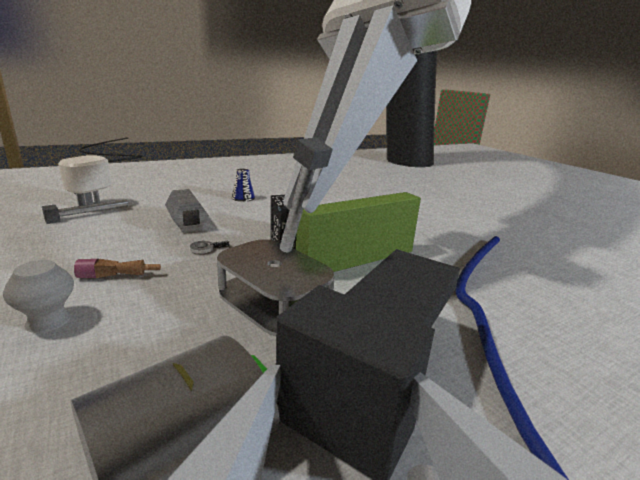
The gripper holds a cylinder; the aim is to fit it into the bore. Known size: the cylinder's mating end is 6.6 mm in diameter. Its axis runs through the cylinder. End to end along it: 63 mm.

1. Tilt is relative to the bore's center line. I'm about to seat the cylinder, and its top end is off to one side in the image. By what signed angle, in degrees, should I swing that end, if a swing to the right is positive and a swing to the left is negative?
-11°

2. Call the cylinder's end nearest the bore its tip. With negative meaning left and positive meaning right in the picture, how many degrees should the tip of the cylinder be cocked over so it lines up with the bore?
11°

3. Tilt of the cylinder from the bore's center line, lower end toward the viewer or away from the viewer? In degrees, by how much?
Away, 14 degrees

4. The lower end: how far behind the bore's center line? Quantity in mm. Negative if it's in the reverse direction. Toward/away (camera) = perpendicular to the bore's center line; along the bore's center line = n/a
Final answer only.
-6

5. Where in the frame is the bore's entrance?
(274, 263)

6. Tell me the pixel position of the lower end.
(285, 248)

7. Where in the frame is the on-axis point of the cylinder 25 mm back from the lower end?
(296, 211)

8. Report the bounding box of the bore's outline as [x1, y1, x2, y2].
[267, 260, 281, 267]

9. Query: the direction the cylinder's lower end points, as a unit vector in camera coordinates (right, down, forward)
[-0.27, 0.79, 0.56]

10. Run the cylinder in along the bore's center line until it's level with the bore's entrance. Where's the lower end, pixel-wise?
(285, 268)

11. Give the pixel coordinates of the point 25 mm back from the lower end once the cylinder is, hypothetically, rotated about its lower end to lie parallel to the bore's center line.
(286, 205)
